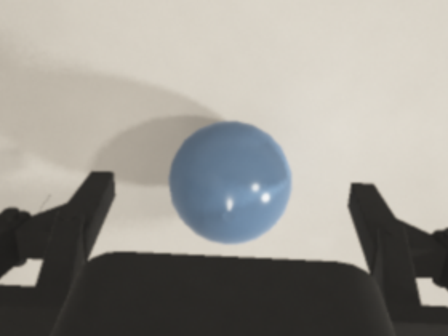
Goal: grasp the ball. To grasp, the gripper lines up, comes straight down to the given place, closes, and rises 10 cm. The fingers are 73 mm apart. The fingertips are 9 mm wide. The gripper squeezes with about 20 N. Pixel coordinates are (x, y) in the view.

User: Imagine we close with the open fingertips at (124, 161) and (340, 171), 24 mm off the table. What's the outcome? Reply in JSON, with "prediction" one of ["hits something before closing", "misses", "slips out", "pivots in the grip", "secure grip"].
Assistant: {"prediction": "secure grip"}
